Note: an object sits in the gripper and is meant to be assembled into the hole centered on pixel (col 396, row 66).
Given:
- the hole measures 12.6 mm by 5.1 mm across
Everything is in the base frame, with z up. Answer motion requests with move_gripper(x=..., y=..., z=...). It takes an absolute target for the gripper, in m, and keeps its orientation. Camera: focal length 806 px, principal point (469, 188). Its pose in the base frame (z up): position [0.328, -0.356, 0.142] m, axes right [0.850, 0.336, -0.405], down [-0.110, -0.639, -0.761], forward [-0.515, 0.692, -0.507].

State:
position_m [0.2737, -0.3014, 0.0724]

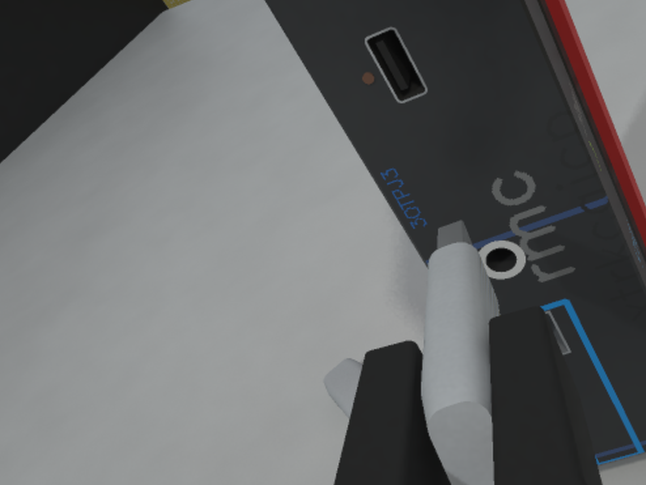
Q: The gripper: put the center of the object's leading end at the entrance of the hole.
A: move_gripper(x=0.2680, y=-0.2851, z=0.1015)
